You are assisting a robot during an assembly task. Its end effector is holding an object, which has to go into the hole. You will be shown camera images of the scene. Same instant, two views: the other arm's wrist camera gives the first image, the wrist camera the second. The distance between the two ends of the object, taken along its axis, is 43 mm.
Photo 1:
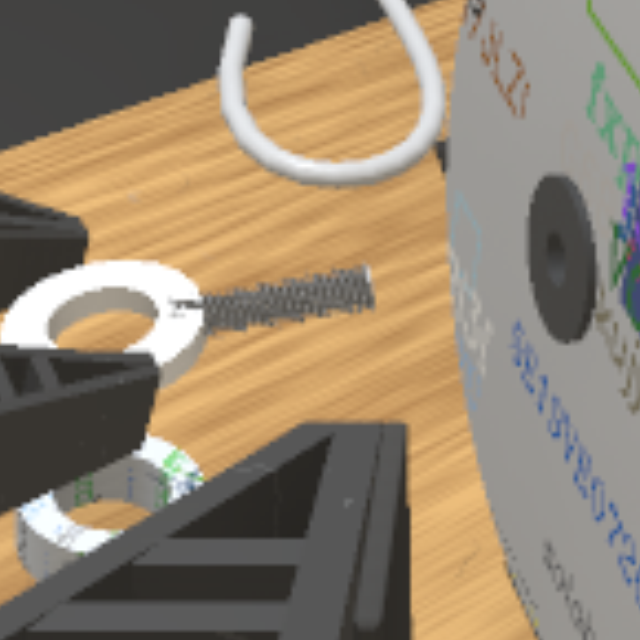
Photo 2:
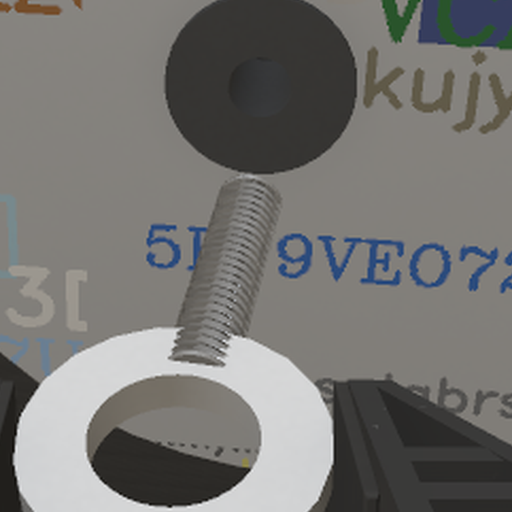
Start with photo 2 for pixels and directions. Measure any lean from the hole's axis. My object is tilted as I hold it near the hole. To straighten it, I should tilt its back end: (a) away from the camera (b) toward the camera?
b
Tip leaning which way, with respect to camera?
Toward the camera.
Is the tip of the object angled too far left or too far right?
Too far right
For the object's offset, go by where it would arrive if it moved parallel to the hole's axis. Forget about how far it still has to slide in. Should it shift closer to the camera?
Yes
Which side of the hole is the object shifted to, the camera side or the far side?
The far side, 1.2 mm.
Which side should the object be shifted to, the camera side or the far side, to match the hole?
The camera side, 1.2 mm.
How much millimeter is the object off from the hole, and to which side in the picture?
0.6 mm to the right
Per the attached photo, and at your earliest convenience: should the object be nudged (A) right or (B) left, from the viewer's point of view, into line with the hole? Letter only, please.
B
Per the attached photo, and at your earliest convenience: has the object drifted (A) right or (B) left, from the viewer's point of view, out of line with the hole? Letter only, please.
A
